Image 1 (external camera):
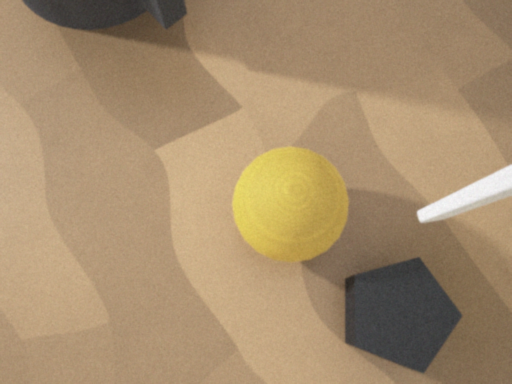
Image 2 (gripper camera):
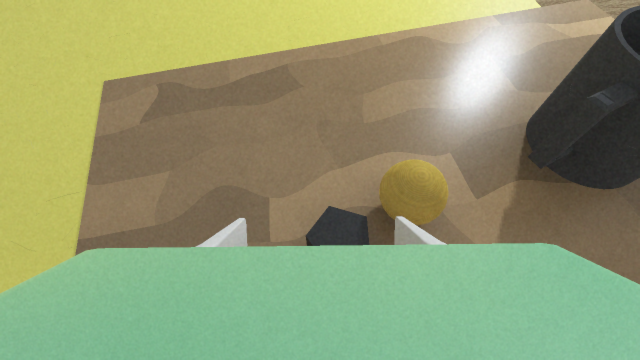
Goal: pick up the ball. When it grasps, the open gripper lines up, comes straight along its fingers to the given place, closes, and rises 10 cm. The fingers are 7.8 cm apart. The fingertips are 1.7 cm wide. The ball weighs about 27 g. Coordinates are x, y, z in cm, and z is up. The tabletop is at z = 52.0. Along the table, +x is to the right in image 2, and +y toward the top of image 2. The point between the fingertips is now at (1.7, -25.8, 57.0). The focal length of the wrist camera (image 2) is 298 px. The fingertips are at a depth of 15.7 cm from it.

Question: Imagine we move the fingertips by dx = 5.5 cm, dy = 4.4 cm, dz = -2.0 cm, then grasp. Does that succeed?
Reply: Yes.
